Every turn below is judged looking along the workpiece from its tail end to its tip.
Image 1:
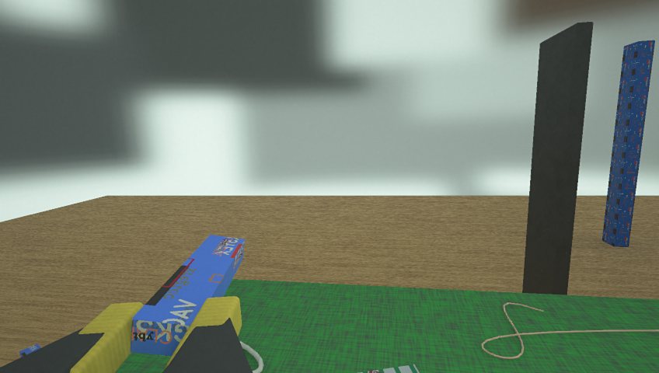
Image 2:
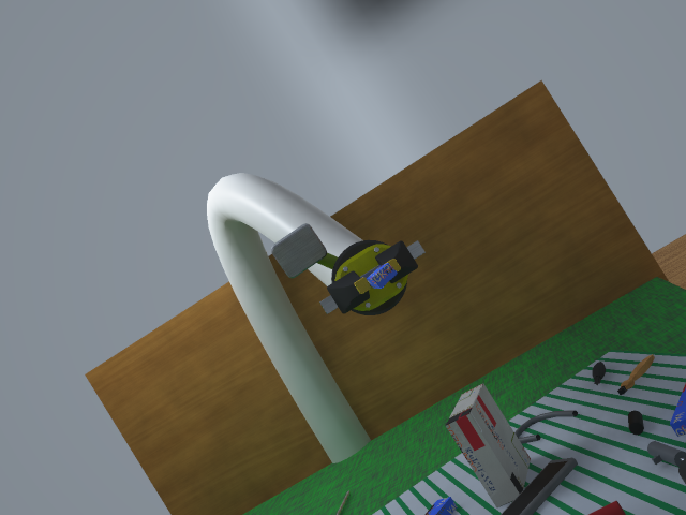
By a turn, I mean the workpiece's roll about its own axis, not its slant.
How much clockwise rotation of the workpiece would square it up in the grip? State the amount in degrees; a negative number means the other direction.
-11
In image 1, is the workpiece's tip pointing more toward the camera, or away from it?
away
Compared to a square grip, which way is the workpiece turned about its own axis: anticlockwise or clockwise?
clockwise
